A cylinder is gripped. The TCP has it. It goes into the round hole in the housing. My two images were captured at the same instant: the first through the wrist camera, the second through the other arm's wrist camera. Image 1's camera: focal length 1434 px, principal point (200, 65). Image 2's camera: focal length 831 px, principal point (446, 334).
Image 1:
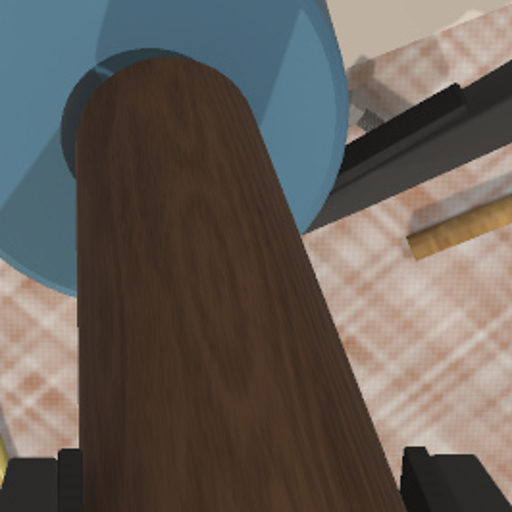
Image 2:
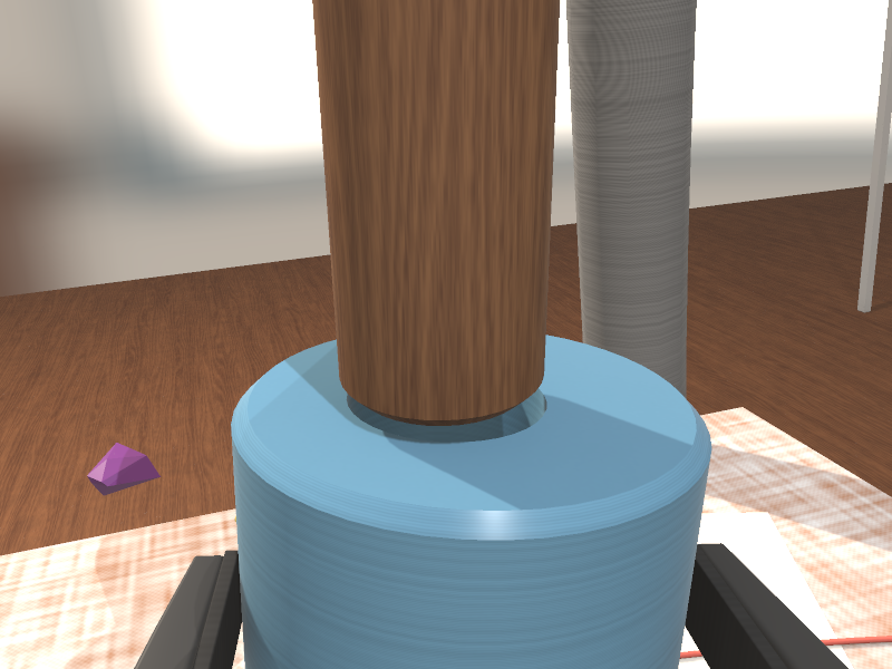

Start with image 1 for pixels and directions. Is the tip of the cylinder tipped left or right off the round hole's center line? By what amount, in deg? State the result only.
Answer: Left, 6 degrees
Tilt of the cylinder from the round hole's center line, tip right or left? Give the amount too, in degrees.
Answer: Left, 6 degrees
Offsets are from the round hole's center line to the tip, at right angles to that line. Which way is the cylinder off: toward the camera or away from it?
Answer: Toward the camera, 1 mm.
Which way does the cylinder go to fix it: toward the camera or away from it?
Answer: Away from the camera, 1 mm.
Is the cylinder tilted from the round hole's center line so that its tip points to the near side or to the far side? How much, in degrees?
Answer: Far side, 1 degree
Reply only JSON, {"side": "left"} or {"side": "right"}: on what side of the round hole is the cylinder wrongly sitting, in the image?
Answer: {"side": "right"}
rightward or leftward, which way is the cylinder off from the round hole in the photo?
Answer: rightward
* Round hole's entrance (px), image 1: (150, 135)
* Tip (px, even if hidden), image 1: (166, 140)
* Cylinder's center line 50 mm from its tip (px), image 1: (192, 275)
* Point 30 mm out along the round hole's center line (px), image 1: (140, 207)
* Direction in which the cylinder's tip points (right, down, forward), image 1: [-0.09, -0.29, 0.95]
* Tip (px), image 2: (441, 381)
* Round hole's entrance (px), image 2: (446, 397)
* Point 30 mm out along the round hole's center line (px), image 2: (454, 190)
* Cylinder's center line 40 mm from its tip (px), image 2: (437, 88)
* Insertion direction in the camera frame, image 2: [-0.03, 0.94, 0.33]
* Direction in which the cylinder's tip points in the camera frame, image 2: [0.01, 0.91, 0.41]
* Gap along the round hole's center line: 3 mm
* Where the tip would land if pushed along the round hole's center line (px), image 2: (441, 404)
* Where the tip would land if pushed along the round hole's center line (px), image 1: (167, 132)
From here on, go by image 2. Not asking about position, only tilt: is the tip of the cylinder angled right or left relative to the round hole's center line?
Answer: Right
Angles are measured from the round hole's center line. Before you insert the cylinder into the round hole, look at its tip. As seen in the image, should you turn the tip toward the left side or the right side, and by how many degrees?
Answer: The left side, 2 degrees
